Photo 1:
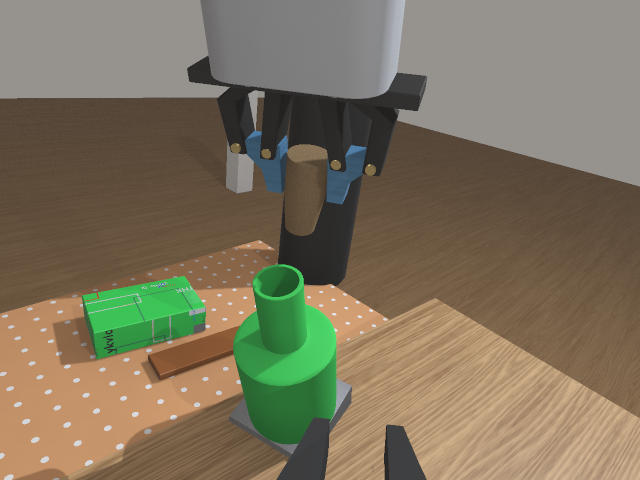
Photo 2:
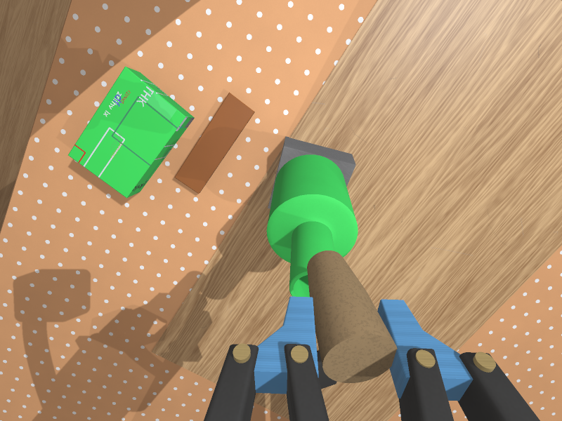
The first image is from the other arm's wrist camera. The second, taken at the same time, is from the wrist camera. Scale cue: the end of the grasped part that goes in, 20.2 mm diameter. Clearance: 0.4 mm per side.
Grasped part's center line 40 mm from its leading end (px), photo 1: (310, 157)
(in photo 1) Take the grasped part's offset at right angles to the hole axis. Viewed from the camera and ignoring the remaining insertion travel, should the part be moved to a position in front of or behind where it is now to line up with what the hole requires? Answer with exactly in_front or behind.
in_front
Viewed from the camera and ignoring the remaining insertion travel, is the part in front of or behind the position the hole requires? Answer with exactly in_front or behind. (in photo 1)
behind
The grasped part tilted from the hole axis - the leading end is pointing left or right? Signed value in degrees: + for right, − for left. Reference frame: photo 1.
-10
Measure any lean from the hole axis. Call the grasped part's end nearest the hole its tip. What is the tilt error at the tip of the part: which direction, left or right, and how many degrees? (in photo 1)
Left, 10°
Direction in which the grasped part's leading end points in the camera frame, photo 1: [-0.15, 0.77, 0.63]
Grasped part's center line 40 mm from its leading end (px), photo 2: (359, 356)
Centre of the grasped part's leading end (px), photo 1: (299, 226)
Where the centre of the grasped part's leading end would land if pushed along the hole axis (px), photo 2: (323, 245)
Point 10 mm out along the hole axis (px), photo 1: (276, 266)
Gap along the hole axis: 13 mm
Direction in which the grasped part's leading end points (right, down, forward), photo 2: [-0.10, -0.47, 0.88]
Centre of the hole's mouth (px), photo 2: (314, 289)
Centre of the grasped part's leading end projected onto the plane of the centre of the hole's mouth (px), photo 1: (301, 245)
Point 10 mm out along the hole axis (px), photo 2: (315, 306)
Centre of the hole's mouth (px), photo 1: (277, 281)
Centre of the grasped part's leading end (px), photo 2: (325, 265)
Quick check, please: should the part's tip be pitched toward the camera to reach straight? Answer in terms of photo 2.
Yes
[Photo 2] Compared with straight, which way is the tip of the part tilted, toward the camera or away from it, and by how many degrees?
Away from the camera, 2°
